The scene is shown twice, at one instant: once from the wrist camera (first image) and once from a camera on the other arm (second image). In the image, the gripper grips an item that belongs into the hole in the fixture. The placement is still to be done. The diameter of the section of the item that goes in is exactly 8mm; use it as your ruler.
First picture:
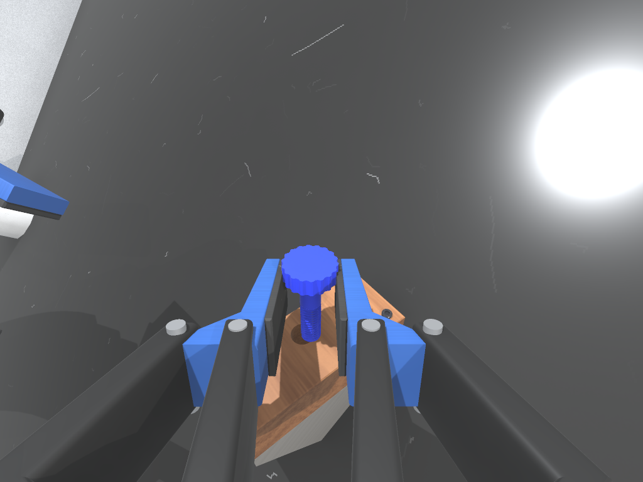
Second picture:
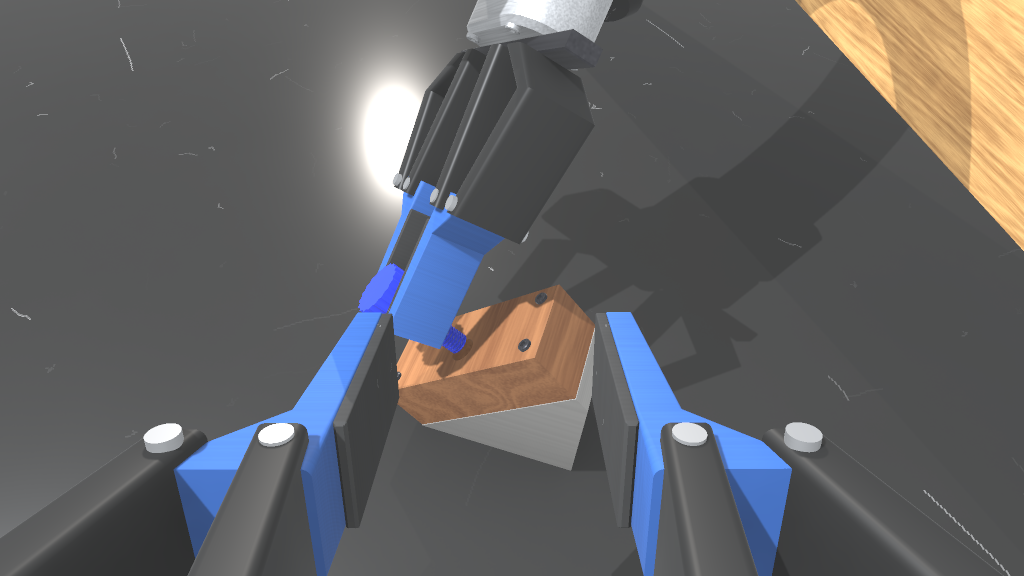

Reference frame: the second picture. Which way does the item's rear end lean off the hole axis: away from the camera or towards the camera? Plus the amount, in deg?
away, 1°
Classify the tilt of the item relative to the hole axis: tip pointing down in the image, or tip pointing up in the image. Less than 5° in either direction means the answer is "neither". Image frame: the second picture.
up
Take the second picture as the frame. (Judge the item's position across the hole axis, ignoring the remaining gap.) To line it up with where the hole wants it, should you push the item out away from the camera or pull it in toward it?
Pull in
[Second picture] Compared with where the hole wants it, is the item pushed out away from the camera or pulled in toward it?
Pushed out
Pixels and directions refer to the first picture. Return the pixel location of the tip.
[310, 334]
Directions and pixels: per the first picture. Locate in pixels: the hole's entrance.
[302, 334]
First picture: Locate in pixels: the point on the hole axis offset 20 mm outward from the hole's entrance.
[300, 304]
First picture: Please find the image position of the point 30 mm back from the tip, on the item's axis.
[310, 278]
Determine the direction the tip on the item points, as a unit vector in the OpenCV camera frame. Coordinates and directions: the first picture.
[-0.01, 0.80, 0.60]
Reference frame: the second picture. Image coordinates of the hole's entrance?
[462, 349]
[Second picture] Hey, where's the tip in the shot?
[459, 344]
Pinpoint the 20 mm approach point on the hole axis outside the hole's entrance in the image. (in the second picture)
[425, 314]
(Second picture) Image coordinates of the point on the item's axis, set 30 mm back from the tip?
[394, 299]
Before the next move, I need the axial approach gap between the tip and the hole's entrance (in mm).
1 mm
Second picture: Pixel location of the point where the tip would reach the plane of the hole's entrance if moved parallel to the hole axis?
[460, 345]
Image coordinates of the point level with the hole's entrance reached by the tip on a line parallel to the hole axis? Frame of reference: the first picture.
[311, 335]
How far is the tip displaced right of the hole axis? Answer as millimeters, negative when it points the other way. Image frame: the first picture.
3
